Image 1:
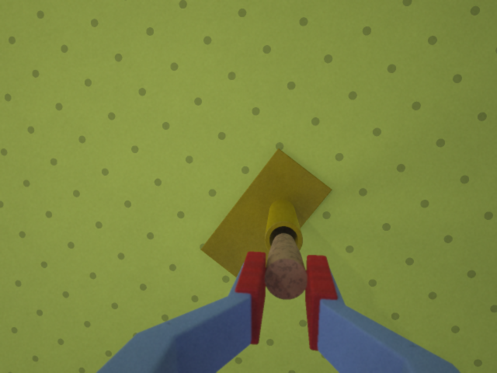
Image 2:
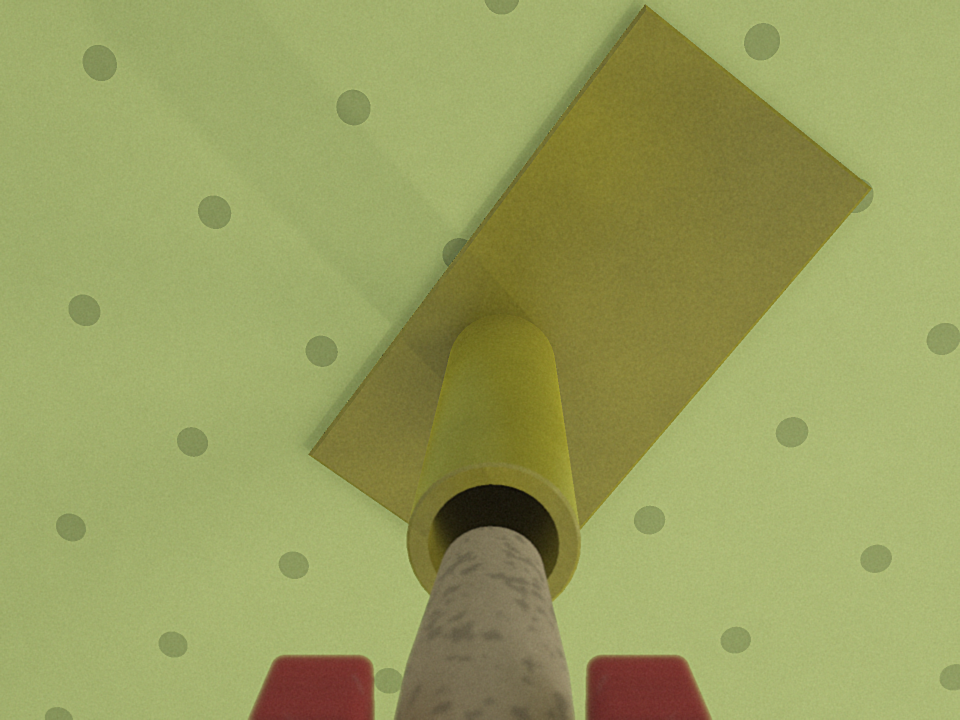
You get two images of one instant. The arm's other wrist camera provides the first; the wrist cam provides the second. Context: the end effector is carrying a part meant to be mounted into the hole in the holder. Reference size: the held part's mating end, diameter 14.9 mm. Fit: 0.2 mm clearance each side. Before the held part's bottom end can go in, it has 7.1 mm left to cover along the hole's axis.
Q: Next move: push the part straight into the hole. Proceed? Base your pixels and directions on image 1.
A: Yes. It's lined up and straight, so slide it straight in.

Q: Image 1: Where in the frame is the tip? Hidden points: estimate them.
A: (283, 244)

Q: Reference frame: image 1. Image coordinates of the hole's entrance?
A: (283, 240)

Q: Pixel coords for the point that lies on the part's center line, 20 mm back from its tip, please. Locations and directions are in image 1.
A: (284, 258)

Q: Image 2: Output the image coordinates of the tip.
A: (492, 574)

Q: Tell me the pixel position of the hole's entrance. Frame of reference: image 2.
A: (493, 545)

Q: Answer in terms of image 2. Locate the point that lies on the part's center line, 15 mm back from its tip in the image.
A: (488, 648)

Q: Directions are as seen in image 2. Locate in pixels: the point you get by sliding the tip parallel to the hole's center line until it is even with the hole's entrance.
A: (493, 545)

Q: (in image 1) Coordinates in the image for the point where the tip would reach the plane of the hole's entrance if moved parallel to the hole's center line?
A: (283, 240)
